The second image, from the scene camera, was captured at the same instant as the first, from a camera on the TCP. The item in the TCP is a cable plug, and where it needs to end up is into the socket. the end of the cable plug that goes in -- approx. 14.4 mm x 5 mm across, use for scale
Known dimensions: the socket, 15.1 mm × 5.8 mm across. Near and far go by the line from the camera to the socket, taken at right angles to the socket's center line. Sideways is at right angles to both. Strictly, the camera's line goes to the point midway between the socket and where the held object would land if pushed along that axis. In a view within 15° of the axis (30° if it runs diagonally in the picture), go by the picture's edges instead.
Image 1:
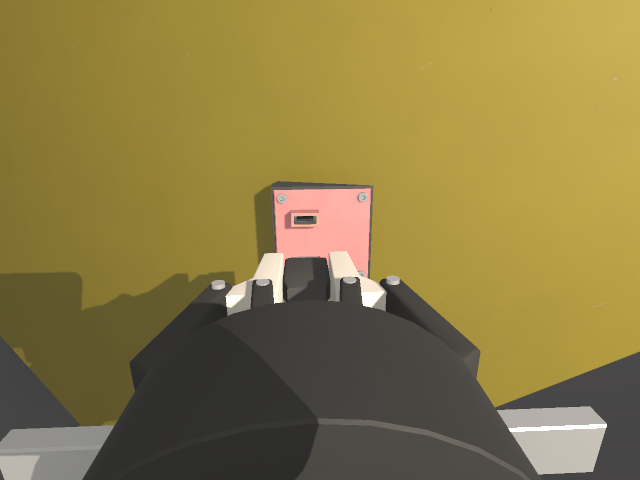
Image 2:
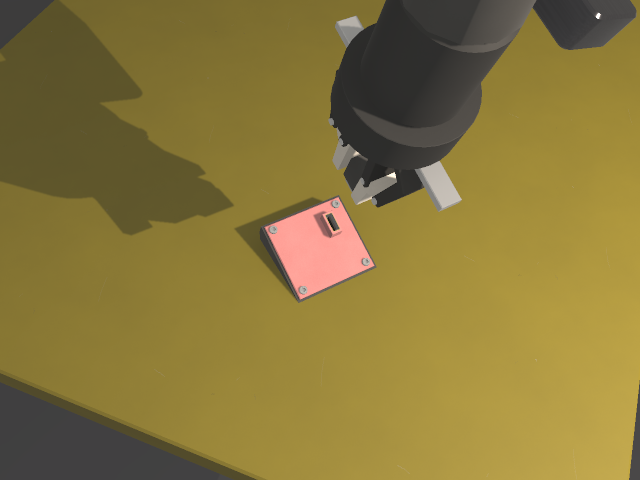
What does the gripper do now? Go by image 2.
It's lined up and straight, so guide it straight in.
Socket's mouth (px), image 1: x=305, y=220
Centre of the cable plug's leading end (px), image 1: x=305, y=261
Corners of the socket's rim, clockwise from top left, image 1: x=293, y=216, x=316, y=215, x=316, y=224, x=294, y=224
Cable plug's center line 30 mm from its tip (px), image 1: x=306, y=288
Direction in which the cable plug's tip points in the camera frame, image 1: [-0.04, -0.32, 0.95]
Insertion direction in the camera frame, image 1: [-0.04, -0.32, 0.95]
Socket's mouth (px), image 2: x=332, y=222
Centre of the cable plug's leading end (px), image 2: x=352, y=186
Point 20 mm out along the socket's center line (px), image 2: x=337, y=213
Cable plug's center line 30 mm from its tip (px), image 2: x=362, y=169
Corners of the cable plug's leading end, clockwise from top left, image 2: x=344, y=179, x=350, y=177, x=360, y=194, x=354, y=196
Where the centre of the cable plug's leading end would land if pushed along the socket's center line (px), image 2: x=332, y=222
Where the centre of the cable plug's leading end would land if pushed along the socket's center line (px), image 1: x=305, y=220
